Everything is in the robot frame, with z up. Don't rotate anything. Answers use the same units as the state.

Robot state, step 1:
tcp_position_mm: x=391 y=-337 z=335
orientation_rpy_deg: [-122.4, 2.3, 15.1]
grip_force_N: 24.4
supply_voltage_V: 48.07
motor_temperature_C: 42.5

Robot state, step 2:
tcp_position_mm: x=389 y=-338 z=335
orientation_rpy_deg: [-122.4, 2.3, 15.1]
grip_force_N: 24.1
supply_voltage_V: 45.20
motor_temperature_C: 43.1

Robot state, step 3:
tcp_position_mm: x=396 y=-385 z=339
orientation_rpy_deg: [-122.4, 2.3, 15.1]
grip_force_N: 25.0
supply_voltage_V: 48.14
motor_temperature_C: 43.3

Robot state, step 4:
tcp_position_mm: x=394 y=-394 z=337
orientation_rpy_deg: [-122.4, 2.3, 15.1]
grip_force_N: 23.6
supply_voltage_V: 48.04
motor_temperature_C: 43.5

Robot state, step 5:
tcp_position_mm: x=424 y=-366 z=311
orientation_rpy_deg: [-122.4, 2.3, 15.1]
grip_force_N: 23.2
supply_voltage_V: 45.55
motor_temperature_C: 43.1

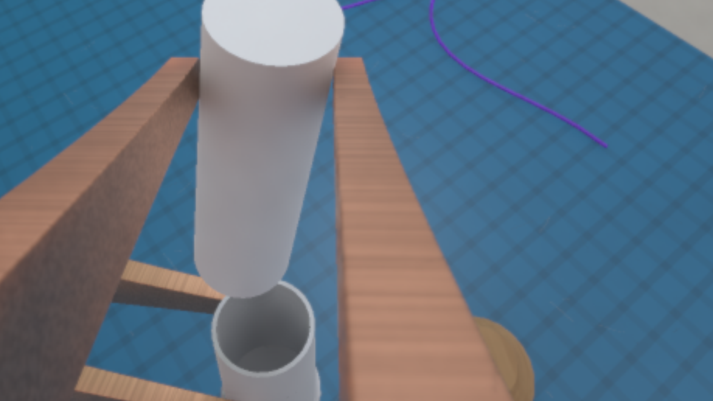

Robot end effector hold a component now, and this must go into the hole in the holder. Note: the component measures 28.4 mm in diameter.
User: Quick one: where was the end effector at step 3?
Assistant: x=396 y=-385 z=339
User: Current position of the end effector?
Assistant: x=424 y=-366 z=311
